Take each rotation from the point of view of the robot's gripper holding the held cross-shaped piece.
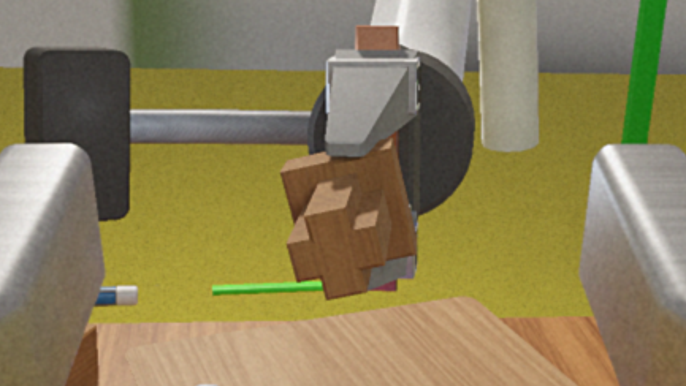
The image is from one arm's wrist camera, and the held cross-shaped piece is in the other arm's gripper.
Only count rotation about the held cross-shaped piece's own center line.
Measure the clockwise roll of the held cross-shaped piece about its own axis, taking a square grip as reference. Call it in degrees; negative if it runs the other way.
13.5
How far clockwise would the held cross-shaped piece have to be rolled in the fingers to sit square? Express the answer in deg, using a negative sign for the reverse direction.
-13.5
